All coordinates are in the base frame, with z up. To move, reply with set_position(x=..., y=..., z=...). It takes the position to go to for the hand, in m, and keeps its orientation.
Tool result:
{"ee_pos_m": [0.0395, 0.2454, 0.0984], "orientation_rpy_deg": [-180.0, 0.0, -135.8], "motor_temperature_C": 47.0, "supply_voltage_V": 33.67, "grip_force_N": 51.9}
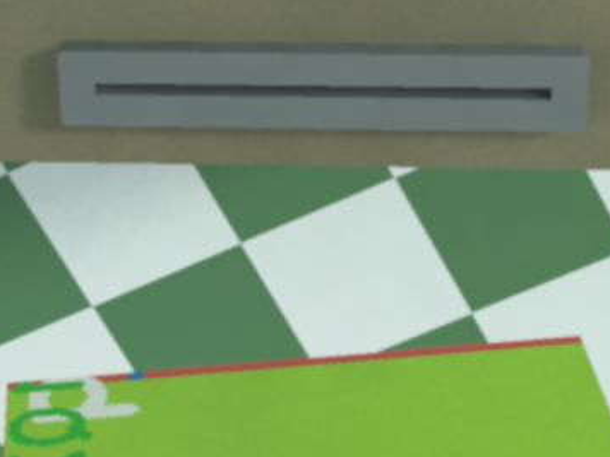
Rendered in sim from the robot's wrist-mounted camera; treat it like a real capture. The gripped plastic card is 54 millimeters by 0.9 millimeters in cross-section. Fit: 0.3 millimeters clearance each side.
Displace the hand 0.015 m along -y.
set_position(x=0.0395, y=0.2304, z=0.0984)
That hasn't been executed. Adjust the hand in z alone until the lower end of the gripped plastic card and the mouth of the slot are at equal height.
set_position(x=0.0395, y=0.2454, z=0.0453)
